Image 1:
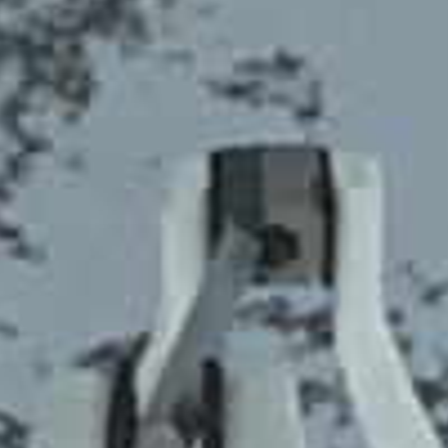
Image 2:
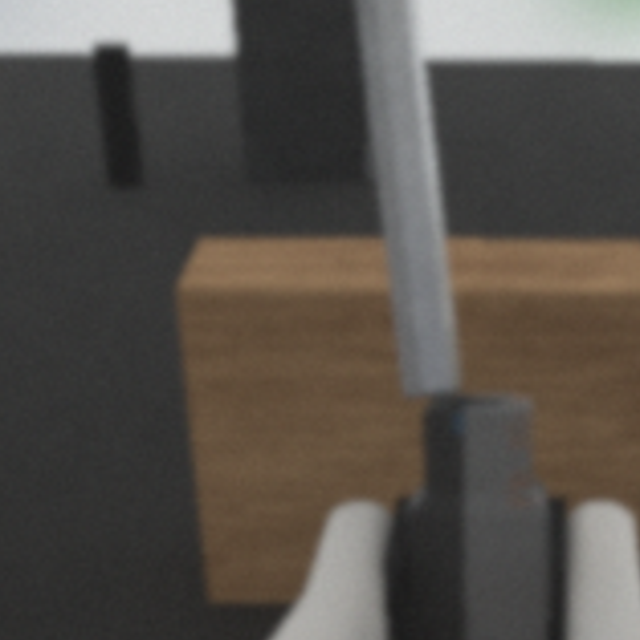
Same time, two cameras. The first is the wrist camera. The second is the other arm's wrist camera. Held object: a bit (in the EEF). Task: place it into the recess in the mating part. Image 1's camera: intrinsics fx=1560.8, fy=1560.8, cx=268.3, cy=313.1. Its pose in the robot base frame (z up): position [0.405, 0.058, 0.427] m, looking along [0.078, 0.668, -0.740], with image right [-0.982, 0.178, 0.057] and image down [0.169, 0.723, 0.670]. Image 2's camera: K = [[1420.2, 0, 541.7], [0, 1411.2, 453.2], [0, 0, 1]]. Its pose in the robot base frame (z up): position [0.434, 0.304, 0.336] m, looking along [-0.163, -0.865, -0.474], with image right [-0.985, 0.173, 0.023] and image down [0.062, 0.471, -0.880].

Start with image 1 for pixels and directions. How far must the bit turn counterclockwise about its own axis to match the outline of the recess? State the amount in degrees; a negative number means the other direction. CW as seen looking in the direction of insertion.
15
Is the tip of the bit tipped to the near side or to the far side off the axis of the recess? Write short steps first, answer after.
Tip at (239, 248)
50 mm back along its center line: (186, 384)
If it were straight, that would be at (246, 429)
The difference has a component of 47.1 px to the near side
At about 9.45 px/mm, that's 47.1 / 9.45 = 5.0 mm
Its tail end leans asin(5.0 / 50) = 6° that way, so its tip points to the far side
So: far side
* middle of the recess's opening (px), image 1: (274, 247)
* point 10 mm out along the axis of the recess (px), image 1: (277, 276)
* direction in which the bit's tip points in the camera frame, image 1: [0.08, -0.30, 0.95]
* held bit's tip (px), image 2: (433, 395)
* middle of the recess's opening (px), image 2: (479, 401)
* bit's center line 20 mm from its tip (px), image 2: (408, 187)
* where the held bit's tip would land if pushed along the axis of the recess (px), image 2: (433, 400)
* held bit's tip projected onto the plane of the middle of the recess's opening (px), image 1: (239, 246)
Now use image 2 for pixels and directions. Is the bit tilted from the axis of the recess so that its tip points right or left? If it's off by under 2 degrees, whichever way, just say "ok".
right
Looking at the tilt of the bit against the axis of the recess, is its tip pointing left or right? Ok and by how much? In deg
6 degrees right
